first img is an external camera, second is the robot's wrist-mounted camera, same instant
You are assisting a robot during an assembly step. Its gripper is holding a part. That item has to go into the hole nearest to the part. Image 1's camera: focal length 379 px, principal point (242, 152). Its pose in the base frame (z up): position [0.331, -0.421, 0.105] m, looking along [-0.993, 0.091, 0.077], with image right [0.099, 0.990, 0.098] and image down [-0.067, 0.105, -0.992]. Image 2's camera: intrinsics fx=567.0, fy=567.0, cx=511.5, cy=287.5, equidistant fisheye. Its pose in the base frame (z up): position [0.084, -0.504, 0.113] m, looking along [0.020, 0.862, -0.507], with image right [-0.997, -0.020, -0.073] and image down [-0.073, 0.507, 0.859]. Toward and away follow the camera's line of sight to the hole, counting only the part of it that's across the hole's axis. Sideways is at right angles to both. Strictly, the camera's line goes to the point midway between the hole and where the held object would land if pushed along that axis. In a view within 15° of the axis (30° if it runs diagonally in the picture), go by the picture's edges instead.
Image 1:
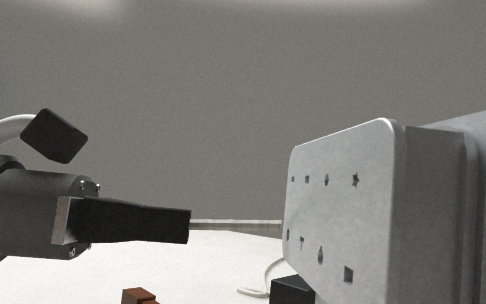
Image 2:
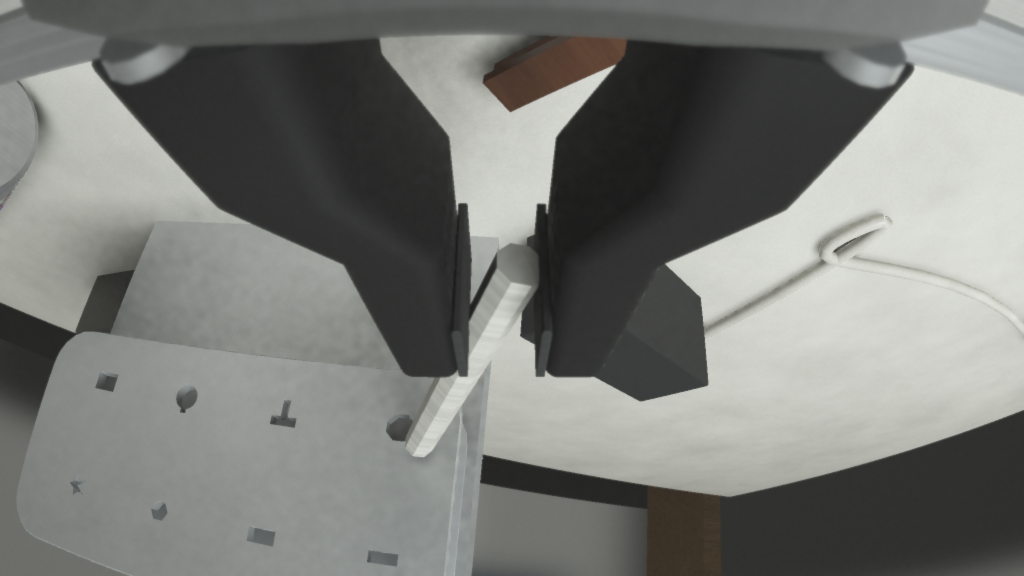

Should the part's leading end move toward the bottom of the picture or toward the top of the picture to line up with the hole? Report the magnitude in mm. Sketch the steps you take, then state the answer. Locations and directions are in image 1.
Tip at (281, 225), hole at (287, 235)
Gap along the axis ≈ 2.9 mm
Pushed straight in, it lands at (286, 226)
Its miss has a component of 8.6 px toward the top of the picture
Scale that way ≈ 1.73 px/mm
Offset = 8.6 / 1.73 = 5.0 mm
=> Down, 5.0 mm
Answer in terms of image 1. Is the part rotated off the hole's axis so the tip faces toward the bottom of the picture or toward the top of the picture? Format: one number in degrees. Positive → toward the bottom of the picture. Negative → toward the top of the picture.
-4
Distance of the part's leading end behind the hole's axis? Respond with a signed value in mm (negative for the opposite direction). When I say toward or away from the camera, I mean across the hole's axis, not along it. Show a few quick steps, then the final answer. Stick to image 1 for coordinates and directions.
Image 1: tip at (281, 225), hole at (287, 235)
Image 2: tip at (418, 443), hole at (400, 427)
Let g be the gap along the axis, d the offset away from image 1's camera, and s the offset downward in image 1
s ≈ -5.0 mm
In image 1 it looks 4.0 mm out along the axis: 0.97 g + 0.23 d = 4.0
In image 2 it looks 1.9 mm across the axis (right is positive): 0.86 d + 0.51 s = 1.9
Solving: g = 2.9 mm, d = 5.2 mm
=> +5.2
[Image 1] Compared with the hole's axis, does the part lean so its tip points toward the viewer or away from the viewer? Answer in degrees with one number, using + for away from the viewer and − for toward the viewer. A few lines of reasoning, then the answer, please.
If it were straight, the part would be seen about 78° from end-on
It's seen about 96° from end-on
Its rear end leans 96 - 78 = 18° away from the viewer, so its tip points toward the viewer
=> -18
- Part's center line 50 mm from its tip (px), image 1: (201, 224)
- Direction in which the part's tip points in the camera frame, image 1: [0.98, -0.02, -0.20]
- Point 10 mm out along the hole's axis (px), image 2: (393, 415)
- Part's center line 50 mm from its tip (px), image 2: (474, 346)
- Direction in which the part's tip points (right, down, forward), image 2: [-0.32, 0.55, 0.77]
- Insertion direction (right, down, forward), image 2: [-0.02, 0.51, 0.86]
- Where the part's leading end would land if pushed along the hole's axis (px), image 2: (420, 446)
